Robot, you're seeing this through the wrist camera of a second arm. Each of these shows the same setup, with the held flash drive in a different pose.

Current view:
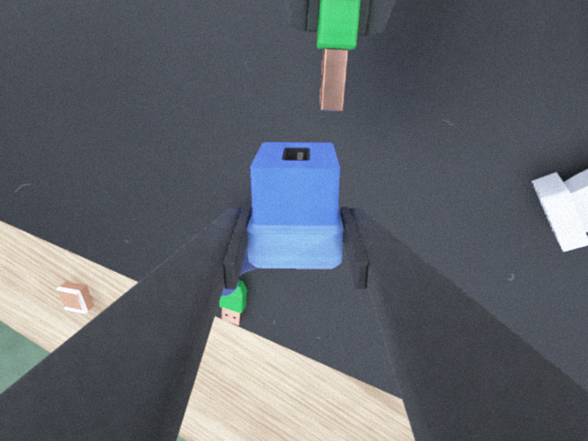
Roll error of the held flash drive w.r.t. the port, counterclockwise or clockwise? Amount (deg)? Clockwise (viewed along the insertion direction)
0.0°
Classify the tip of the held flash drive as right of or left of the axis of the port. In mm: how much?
Right, 8 mm
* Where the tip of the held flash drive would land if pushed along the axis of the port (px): [328, 157]
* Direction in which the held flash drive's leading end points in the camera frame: [-0.05, 0.92, 0.39]

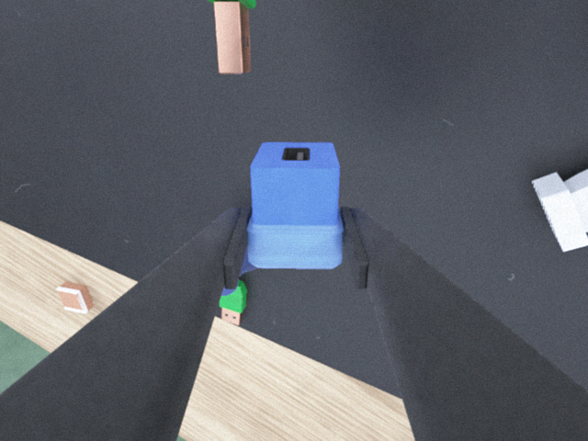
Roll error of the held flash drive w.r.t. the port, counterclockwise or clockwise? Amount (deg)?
Counterclockwise, 0.1°
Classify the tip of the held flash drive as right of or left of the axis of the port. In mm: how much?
Left, 13 mm
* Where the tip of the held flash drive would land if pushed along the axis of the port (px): [241, 163]
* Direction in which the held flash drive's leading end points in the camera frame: [0.00, 0.92, 0.39]

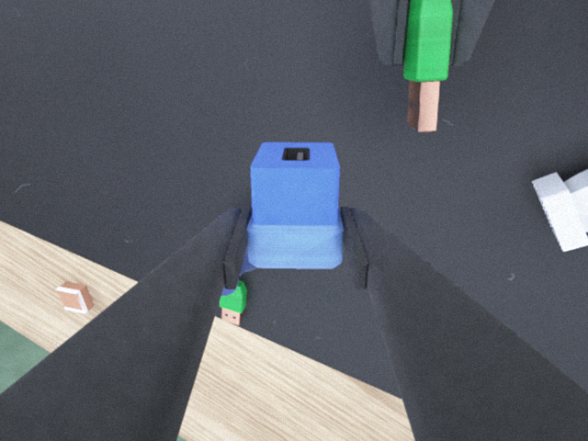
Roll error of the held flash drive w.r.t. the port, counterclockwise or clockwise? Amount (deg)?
Clockwise, 0.4°
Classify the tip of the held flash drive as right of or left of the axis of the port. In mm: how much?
Right, 30 mm
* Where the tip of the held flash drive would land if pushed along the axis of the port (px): [418, 144]
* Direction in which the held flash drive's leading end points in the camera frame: [0.06, 0.92, 0.39]

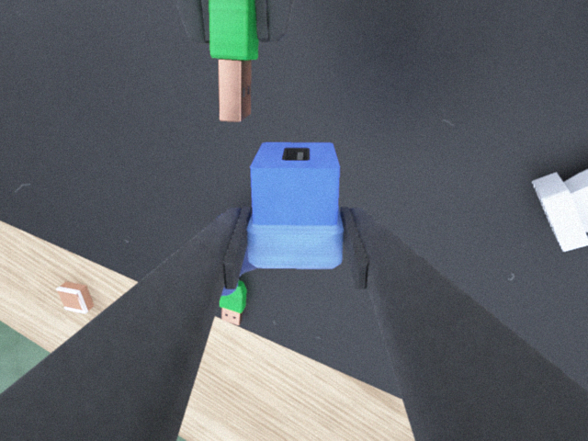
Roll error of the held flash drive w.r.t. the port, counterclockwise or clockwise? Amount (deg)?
Clockwise, 2.3°
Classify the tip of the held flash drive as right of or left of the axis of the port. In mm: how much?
Left, 14 mm
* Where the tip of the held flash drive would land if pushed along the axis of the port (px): [238, 158]
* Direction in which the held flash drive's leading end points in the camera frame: [-0.06, 0.92, 0.39]

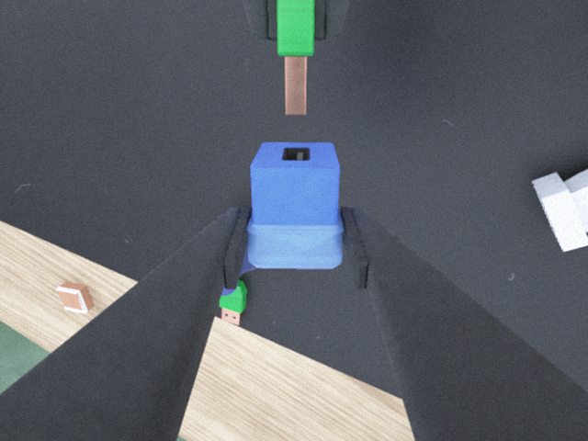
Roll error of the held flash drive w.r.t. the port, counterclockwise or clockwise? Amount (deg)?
0.0°
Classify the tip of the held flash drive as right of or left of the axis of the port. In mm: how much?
0 mm
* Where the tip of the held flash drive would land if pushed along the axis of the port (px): [296, 153]
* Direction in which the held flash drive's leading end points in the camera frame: [0.00, 0.92, 0.39]

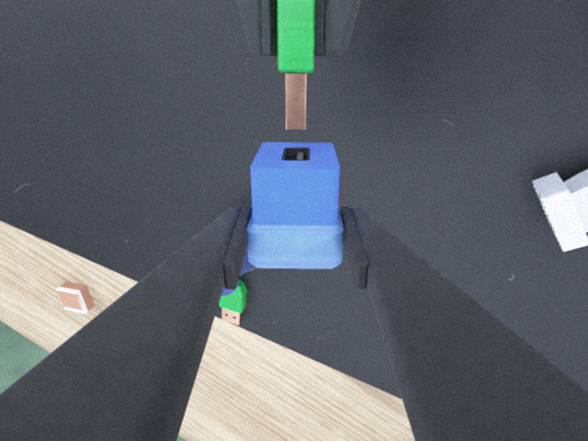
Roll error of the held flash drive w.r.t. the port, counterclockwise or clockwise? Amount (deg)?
0.0°
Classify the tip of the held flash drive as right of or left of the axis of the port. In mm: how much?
0 mm
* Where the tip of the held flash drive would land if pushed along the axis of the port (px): [296, 153]
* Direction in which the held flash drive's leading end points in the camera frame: [0.00, 0.92, 0.39]
